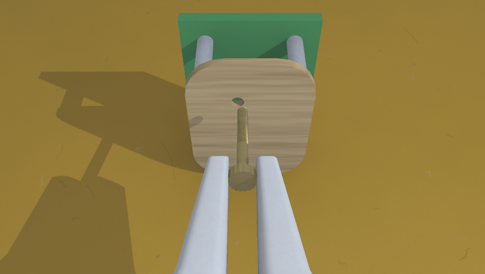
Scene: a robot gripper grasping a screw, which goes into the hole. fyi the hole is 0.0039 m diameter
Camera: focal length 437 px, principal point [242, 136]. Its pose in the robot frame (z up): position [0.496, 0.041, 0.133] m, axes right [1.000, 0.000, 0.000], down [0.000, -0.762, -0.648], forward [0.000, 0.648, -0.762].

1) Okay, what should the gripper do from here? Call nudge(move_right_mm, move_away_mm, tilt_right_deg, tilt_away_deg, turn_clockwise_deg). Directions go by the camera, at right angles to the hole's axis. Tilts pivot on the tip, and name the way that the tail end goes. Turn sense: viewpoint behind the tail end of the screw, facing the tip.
nudge(-1.4, 3.5, 0, 8, 0)

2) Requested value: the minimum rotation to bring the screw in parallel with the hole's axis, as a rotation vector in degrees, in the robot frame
[8, 0, 0]

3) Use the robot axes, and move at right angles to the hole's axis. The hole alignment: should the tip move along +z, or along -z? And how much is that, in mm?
4 mm -z

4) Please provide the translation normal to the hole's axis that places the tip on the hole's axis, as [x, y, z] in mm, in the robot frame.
[-1.5, 0.0, -3.5]
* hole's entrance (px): [237, 102]
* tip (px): [242, 110]
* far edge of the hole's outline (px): [237, 106]
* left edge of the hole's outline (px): [231, 102]
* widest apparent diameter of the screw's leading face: 11 px
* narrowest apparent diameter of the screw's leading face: 8 px
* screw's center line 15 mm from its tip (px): [242, 146]
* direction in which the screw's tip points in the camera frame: [0.00, -0.67, 0.75]

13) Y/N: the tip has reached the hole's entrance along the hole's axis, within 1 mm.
no
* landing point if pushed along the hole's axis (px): [242, 93]
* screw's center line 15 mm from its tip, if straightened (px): [242, 152]
